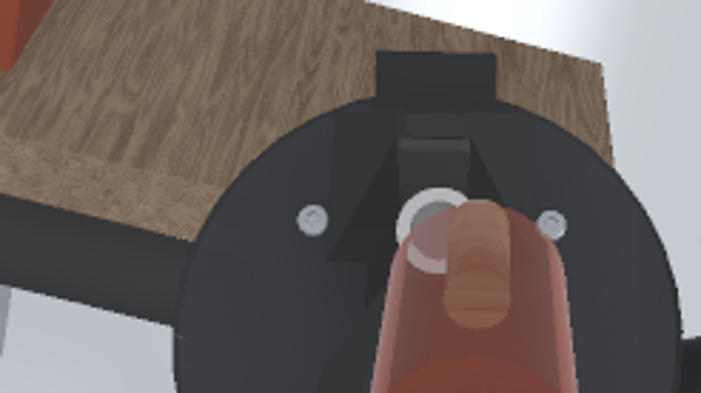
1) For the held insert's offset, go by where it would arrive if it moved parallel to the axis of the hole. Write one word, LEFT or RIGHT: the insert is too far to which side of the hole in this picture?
RIGHT
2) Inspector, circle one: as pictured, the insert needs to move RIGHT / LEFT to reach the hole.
Left
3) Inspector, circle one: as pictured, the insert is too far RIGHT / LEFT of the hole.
Right
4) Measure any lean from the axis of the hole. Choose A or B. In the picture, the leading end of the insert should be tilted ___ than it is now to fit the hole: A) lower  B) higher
A
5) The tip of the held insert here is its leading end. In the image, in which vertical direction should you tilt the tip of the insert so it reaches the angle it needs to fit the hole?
Down
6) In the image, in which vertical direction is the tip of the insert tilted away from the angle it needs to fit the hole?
Up
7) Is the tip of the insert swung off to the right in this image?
Yes.
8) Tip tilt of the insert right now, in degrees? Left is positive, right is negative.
-2°
